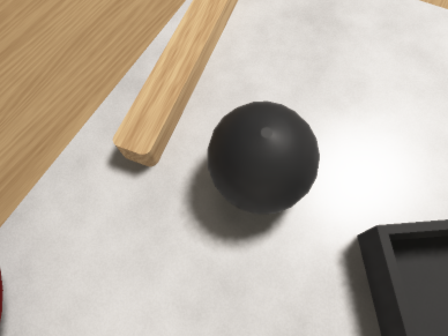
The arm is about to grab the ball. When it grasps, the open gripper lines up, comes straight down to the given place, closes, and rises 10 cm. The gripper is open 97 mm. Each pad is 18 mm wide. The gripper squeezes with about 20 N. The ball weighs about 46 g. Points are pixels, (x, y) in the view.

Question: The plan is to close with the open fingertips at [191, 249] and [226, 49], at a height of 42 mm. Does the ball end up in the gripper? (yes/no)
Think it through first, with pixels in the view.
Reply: Way in: clear.
The fingers overlap it by 6 mm from their tips.
They meet a corner or a slope.
That's too steep for friction to hold.
Answer: no
